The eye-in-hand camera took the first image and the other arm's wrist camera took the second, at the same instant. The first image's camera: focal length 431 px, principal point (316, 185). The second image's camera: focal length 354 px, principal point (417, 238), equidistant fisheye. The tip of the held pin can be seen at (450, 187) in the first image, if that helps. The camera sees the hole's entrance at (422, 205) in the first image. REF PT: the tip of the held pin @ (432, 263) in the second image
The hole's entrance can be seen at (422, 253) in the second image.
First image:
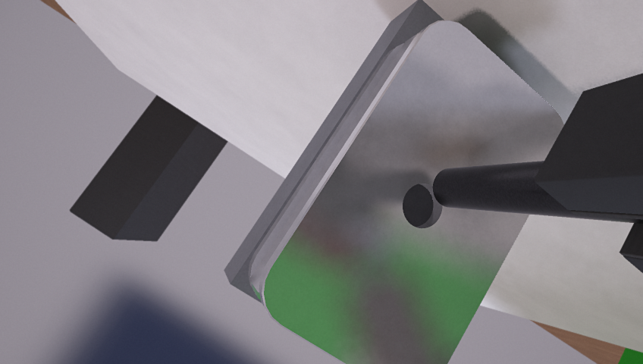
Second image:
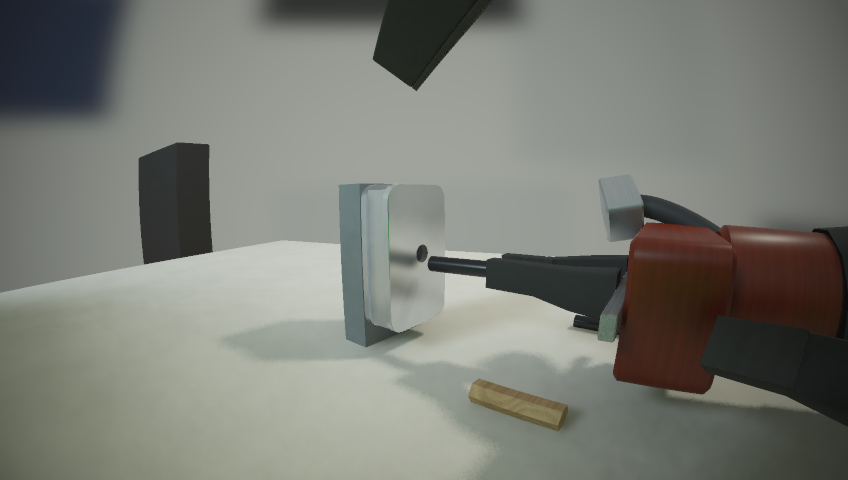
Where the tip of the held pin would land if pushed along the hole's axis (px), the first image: (432, 187)
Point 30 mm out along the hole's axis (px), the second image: (461, 258)

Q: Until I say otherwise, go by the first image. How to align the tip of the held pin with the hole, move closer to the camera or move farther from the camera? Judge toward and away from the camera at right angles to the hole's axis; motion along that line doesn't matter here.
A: Closer
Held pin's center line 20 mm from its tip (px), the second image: (459, 266)
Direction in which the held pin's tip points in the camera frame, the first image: [-0.25, 0.00, 0.97]
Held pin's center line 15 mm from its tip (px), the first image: (490, 187)

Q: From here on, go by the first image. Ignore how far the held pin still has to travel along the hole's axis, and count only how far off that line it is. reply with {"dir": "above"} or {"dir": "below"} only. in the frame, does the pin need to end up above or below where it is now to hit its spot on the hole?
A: {"dir": "below"}
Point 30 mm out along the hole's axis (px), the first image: (504, 212)

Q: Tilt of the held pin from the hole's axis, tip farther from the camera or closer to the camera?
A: Farther

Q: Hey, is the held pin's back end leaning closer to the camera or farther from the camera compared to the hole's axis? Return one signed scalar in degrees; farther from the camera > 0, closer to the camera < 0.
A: -2
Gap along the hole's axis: 7.8 mm
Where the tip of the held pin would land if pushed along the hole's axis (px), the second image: (422, 262)

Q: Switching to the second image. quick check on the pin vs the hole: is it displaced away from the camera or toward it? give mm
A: away from the camera, 1.5 mm

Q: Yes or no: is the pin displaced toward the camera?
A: No
